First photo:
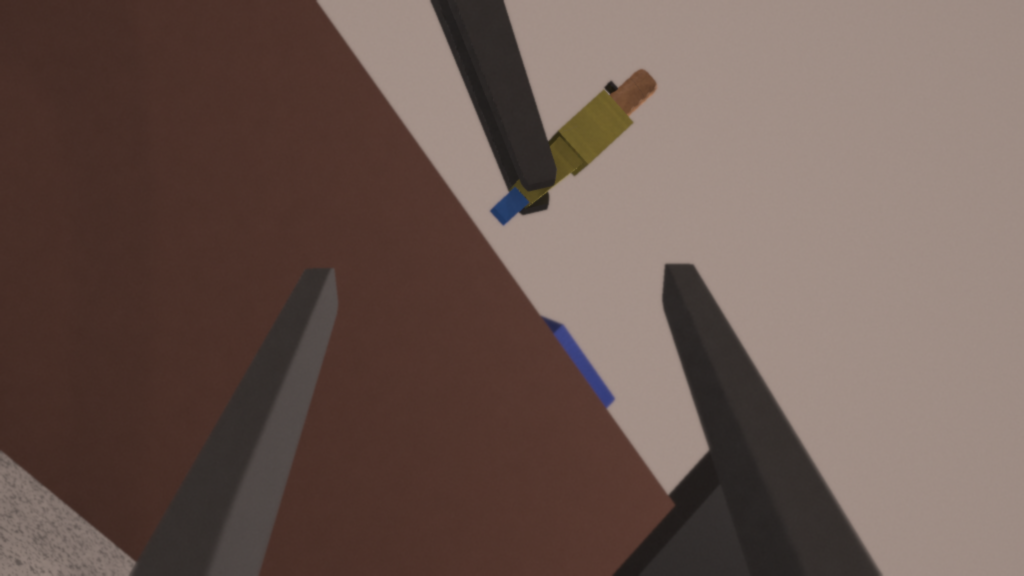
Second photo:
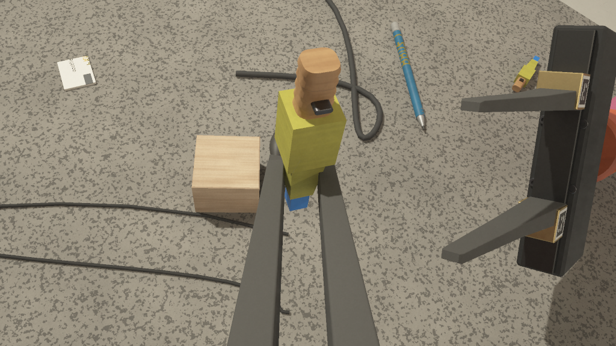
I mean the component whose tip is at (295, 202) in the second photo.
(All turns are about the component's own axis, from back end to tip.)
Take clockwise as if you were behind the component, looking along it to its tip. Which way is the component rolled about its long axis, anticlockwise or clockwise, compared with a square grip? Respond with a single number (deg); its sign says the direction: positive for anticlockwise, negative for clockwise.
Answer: 17
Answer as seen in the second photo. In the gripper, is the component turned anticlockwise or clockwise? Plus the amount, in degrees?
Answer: Anticlockwise, 17 degrees
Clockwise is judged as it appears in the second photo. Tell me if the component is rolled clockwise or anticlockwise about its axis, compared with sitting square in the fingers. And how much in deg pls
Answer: Anticlockwise, 17 degrees
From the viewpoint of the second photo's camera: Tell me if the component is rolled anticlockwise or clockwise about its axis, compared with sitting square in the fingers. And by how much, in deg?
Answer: Anticlockwise, 17 degrees
